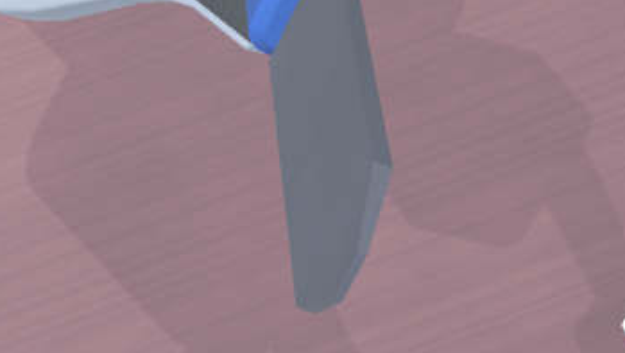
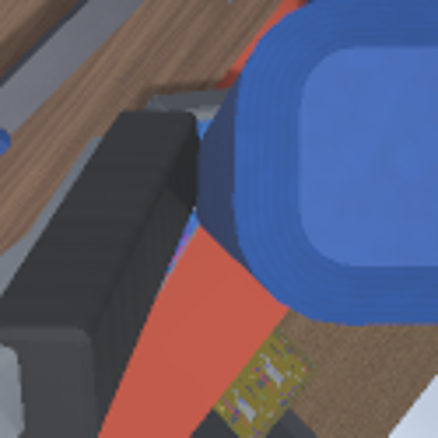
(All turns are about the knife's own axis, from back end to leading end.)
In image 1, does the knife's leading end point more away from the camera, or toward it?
Toward
